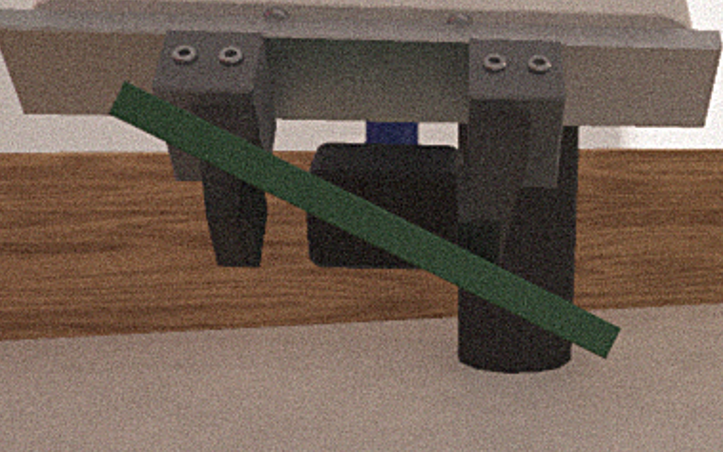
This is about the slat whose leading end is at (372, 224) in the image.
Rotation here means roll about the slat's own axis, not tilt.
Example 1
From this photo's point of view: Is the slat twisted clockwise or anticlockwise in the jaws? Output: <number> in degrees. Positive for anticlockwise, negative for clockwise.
-26
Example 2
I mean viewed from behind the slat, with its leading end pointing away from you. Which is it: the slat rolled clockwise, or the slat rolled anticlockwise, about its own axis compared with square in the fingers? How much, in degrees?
Anticlockwise, 26°
